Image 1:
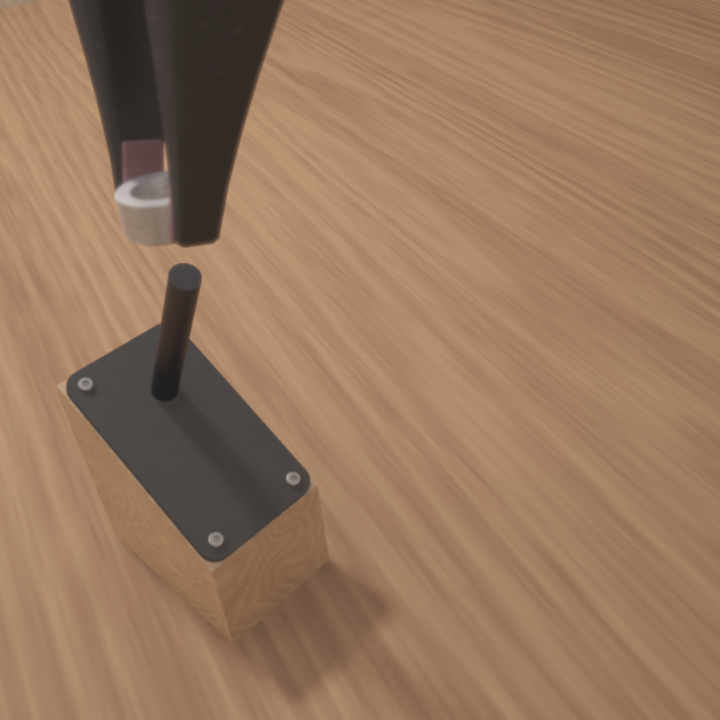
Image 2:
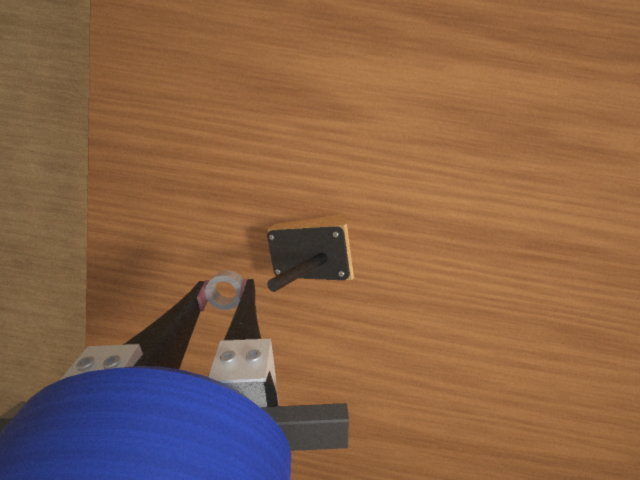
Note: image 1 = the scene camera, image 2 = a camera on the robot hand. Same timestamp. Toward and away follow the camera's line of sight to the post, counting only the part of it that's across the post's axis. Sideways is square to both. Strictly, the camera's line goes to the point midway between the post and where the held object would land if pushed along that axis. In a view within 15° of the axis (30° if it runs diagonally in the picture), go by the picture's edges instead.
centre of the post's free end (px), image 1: (185, 276)
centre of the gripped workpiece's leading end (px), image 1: (169, 226)
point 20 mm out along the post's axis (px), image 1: (194, 225)
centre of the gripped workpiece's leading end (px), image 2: (228, 286)
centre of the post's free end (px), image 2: (272, 285)
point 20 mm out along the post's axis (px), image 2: (249, 298)
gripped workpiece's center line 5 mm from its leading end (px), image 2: (225, 290)
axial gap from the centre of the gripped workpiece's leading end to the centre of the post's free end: 30.1 mm
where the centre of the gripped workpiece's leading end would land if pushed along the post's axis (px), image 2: (265, 268)
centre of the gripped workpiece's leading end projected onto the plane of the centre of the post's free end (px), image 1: (158, 305)

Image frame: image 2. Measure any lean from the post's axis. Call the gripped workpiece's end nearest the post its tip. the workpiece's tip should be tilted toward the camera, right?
yes

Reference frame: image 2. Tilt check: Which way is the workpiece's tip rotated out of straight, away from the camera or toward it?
The tip is rotated 29° away from the camera.

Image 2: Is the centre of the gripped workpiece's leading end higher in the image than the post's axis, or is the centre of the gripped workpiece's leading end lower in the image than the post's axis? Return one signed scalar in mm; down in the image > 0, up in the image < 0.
-10.9

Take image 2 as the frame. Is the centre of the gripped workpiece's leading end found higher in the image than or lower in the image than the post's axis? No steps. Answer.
higher

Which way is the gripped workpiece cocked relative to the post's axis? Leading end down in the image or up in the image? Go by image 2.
up
